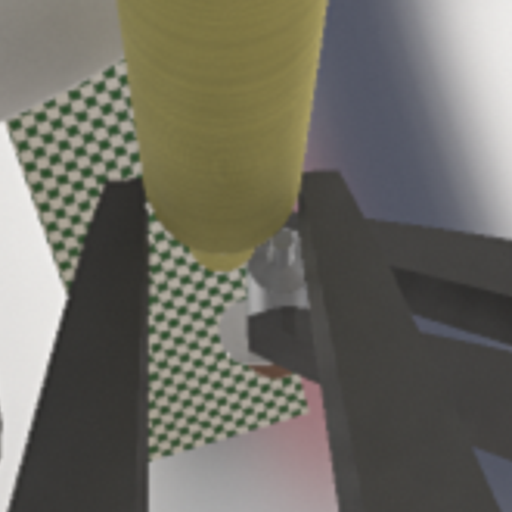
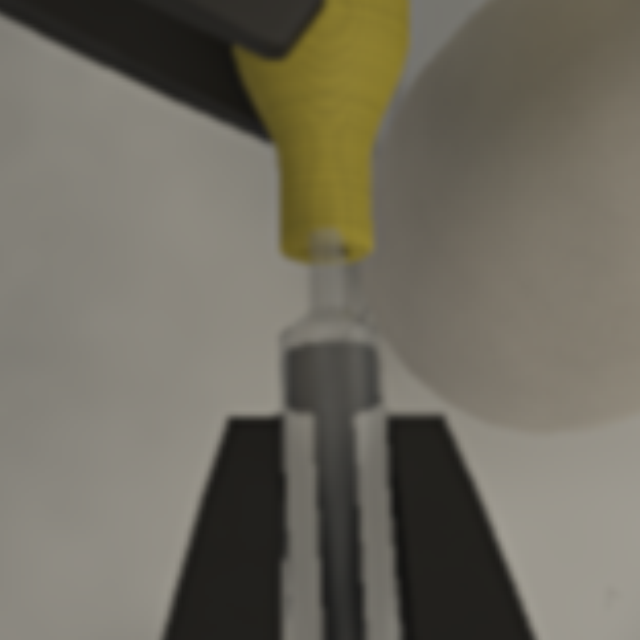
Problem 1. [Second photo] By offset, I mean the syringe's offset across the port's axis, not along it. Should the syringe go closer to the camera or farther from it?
Farther
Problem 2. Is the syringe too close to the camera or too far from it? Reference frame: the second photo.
Too close
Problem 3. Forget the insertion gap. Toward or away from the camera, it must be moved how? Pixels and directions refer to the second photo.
Away from the camera
